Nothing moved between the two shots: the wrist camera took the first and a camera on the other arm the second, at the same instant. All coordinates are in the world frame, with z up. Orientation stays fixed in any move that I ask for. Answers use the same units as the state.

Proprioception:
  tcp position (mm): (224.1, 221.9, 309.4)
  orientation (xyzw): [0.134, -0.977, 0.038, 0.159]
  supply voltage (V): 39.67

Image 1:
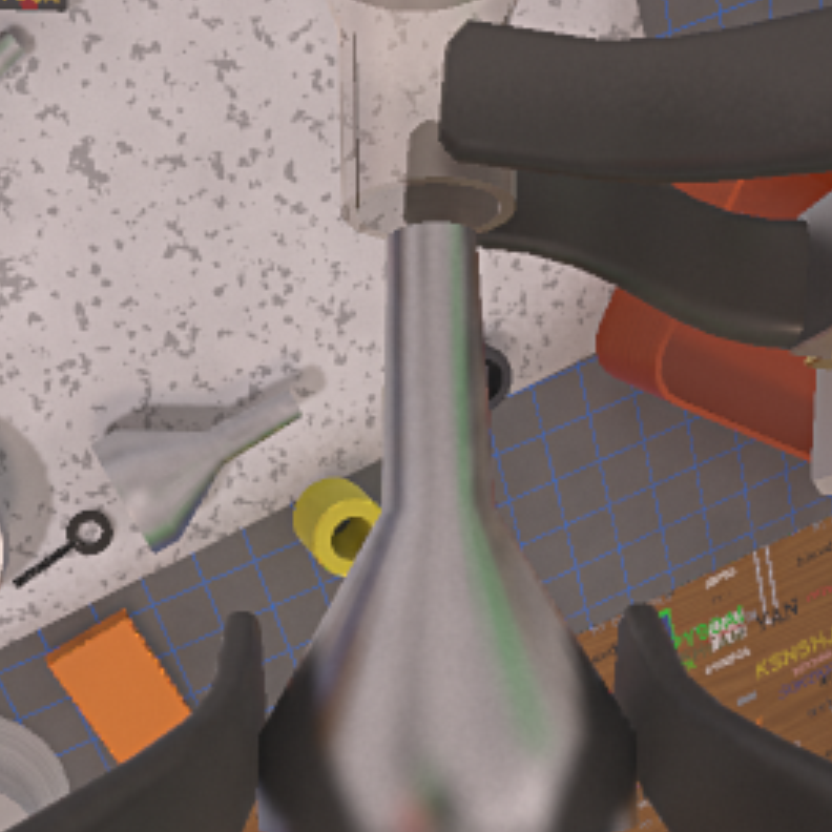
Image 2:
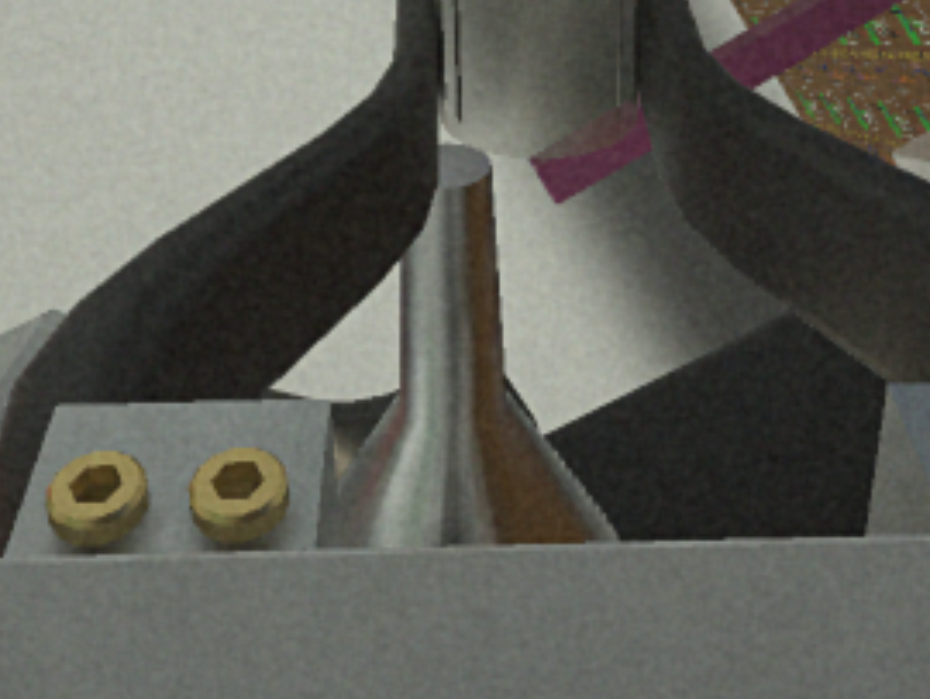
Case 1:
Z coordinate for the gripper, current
309.4 mm
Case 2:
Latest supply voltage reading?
39.67 V
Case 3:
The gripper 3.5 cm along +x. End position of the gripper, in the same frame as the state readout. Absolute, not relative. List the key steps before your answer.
Now at (224.1, 221.9, 309.4)
Move by (35.0, 0.0, 0.0)
x: 224.1 + 35.0 = 259.1
y: 221.9 + 0.0 = 221.9
z: 309.4 + 0.0 = 309.4
Final answer: (259.1, 221.9, 309.4)
